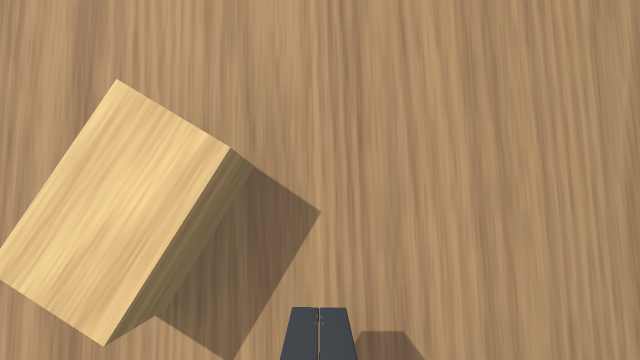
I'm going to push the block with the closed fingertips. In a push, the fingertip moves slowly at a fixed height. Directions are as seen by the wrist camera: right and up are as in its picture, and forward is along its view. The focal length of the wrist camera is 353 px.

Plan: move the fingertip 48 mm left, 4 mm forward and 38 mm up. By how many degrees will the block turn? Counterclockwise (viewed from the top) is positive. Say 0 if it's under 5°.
22

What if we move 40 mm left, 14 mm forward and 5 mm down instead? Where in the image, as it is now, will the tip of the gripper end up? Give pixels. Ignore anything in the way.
[202, 322]

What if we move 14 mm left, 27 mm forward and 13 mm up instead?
[282, 262]

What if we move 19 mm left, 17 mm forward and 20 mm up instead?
[266, 248]
